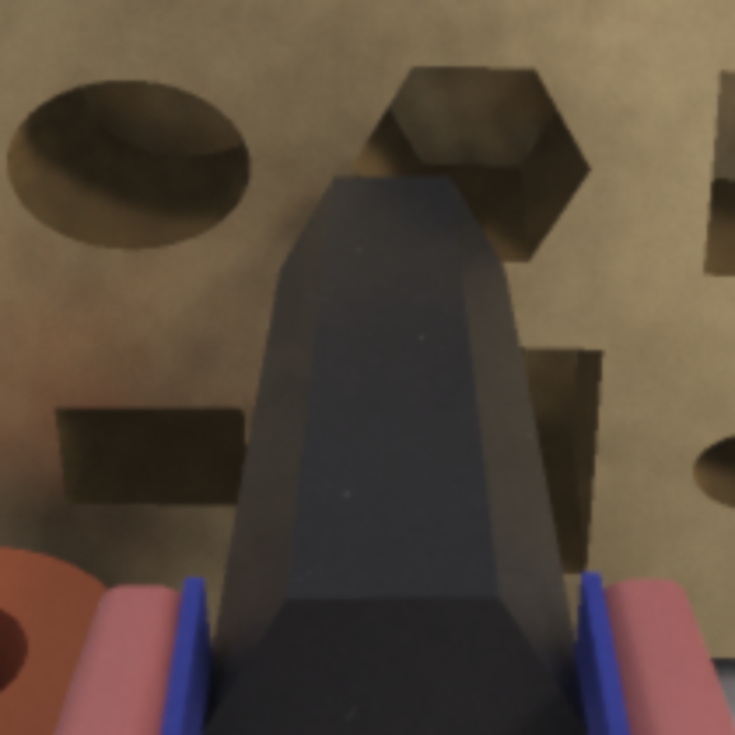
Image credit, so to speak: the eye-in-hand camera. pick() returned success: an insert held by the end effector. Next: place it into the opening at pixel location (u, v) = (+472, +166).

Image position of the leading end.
[392, 269]
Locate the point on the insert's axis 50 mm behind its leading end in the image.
[393, 458]
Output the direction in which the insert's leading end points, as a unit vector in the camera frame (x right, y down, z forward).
[0.00, -0.54, 0.84]
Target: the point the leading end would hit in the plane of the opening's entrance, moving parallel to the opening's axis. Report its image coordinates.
[393, 260]
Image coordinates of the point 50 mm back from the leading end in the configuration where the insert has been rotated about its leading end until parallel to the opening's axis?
[364, 463]
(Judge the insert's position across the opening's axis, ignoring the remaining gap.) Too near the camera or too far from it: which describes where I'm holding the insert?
Too far from it.
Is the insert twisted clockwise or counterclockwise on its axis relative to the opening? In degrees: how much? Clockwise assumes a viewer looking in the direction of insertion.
Counterclockwise, 0.3°
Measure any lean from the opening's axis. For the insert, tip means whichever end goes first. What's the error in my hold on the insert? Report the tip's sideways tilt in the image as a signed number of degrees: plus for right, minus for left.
-3.1°
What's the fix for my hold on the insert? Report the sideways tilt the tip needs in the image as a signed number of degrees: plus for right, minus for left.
3.1°
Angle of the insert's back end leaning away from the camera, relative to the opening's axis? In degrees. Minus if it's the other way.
-0.9
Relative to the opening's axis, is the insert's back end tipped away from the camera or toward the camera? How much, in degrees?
Toward, 0.9°
